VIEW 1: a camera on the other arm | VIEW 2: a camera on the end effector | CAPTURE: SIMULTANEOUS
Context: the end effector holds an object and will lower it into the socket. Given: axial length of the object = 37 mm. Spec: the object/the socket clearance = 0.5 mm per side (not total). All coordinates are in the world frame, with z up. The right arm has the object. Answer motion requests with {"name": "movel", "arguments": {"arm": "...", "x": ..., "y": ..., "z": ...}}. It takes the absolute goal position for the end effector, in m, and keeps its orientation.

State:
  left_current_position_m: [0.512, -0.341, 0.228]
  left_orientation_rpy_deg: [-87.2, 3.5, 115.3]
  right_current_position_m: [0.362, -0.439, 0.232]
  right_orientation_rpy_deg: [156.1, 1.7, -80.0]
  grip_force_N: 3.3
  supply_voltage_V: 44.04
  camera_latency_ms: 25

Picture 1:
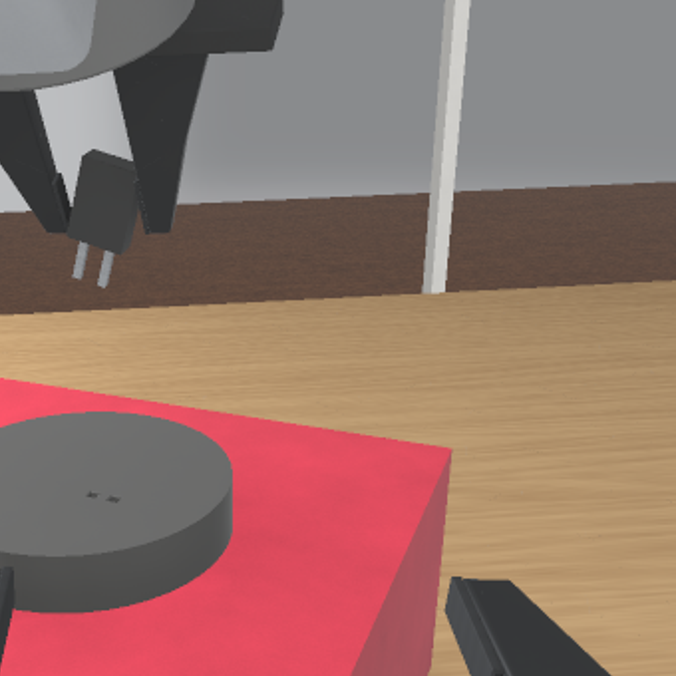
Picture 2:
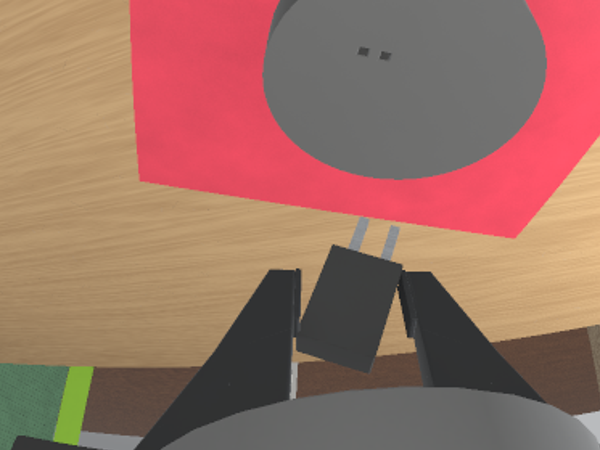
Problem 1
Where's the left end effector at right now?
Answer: [0.512, -0.341, 0.228]
